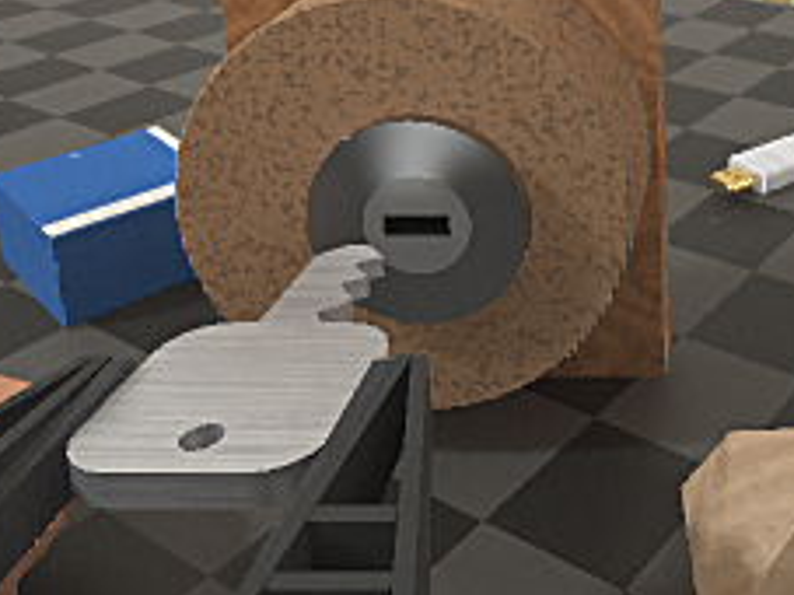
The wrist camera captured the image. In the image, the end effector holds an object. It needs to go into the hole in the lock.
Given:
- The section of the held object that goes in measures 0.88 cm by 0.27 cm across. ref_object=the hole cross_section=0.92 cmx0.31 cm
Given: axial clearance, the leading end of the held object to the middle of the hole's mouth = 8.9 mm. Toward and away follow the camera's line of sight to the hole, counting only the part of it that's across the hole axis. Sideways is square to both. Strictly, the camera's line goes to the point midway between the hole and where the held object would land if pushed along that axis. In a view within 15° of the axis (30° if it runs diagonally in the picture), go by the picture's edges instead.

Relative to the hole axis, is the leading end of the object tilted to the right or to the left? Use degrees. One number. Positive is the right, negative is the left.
2

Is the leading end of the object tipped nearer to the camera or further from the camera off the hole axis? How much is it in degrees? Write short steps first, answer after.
Leading end at [359, 254]
30 mm back along its center line: [249, 395]
If it were straight, that would be at [251, 407]
The difference has a component of 8.8 px nearer to the camera
At about 8.36 px/mm, that's 8.8 / 8.36 = 1.1 mm
Its back end leans asin(1.1 / 30) = 2° that way, so its leading end points further from the camera
Final answer: further, 2°

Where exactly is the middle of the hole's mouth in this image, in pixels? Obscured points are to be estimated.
[416, 225]

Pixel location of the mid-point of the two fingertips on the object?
[258, 385]

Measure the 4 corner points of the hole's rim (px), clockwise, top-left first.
[382, 214], [449, 214], [450, 235], [384, 235]

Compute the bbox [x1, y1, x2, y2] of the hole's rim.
[382, 214, 450, 235]

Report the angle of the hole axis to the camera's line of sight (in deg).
33°

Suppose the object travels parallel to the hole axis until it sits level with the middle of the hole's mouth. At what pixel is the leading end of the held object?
[383, 220]

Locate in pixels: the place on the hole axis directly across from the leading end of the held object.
[394, 259]
